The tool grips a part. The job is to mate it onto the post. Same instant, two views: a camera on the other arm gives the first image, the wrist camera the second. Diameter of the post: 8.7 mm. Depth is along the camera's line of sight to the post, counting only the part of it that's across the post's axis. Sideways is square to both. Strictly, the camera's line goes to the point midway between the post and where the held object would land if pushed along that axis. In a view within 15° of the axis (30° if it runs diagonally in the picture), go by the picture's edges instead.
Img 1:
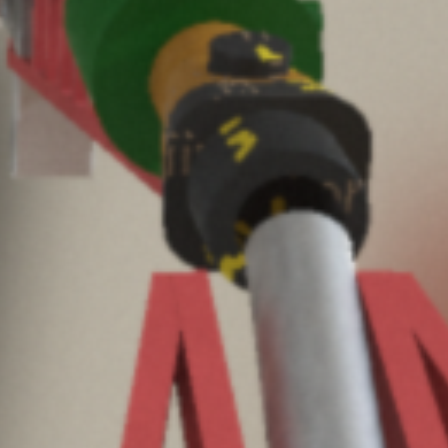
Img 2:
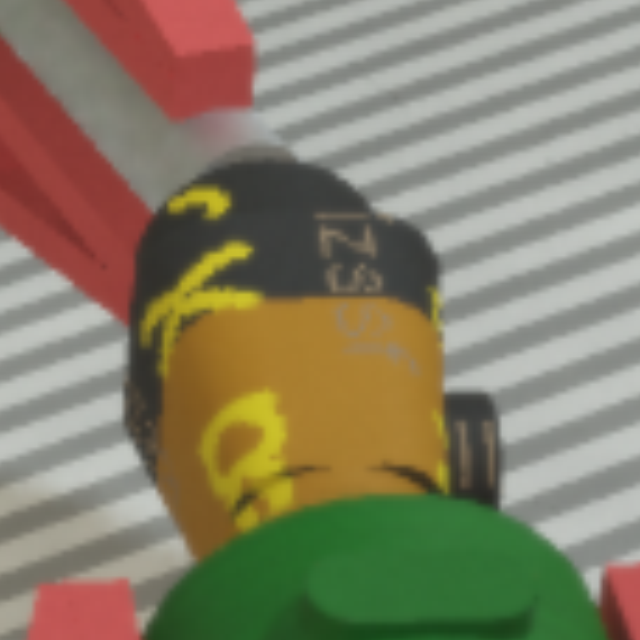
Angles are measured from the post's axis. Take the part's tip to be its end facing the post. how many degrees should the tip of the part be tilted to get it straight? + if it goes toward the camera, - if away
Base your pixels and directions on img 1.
-13°

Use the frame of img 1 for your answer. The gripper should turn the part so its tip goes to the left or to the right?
So the tip goes to the left.

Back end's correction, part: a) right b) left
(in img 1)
a

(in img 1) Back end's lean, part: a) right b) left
b

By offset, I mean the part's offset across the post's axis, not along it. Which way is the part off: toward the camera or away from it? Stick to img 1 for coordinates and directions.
Away from the camera, 1.9 mm.

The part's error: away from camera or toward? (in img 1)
Away from the camera.
